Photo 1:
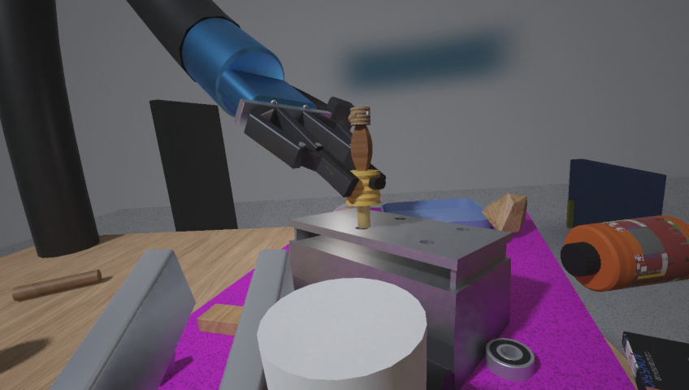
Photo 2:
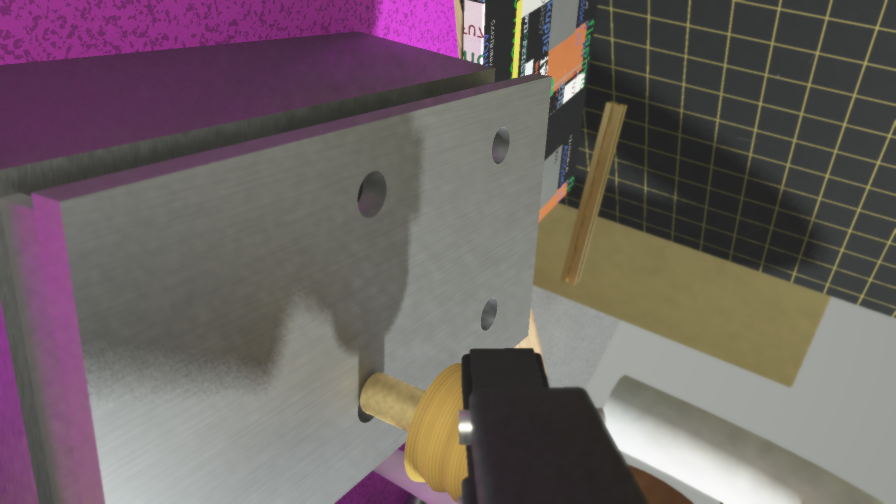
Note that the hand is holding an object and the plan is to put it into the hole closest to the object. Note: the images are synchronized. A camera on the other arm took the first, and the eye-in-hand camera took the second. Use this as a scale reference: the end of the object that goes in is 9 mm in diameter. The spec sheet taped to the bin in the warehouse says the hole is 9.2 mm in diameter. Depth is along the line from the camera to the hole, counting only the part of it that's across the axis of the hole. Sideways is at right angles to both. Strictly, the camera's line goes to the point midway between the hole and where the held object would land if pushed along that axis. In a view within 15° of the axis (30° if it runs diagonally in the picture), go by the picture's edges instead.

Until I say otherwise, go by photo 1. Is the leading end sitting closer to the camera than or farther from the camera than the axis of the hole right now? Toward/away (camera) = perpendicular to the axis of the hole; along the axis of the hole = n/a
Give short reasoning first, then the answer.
Photo 1: leading end at [364, 226], hole at [361, 228]
Photo 2: leading end at [372, 391], hole at [371, 402]
Let g be the gap along the axis, d the offset away from photo 1's camera, and s the offset to the right in photo 1
s ≈ 1.8 mm
In photo 1 it looks 0.8 mm out along the axis: 0.97 g + 0.23 d = 0.8
In photo 2 it looks -0.5 mm out along the axis: 0.86 g - 0.5 d + 0.08 s = -0.5
Solving: g = 0.4 mm, d = 1.9 mm
So: Farther

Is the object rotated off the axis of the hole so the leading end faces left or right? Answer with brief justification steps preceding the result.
Leading end at [364, 226]
50 mm back along its center line: [361, 156]
If it were straight, that would be at [364, 156]
The difference has a component of 2.8 px left
At about 1.44 px/mm, that's 2.8 / 1.44 = 1.9 mm
Its back end leans asin(1.9 / 50) = 2° that way, so its leading end points right
So: Right

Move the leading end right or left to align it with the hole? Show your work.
Leading end at [364, 226], hole at [361, 228]
Gap along the axis ≈ 0.3 mm
Pushed straight in, it lands at [364, 227]
Its miss has a component of 2.6 px right
Scale that way ≈ 1.41 px/mm
Offset = 2.6 / 1.41 = 1.8 mm
So: Left
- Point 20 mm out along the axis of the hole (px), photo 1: [361, 200]
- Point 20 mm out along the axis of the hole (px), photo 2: [450, 433]
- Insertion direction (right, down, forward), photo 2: [-0.85, -0.23, 0.47]
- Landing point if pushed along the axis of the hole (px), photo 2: [371, 391]

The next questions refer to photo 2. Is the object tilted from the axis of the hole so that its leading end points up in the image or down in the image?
Up

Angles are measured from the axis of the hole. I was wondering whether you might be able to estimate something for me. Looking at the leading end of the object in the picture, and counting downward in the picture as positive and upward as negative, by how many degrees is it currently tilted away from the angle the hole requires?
-2°
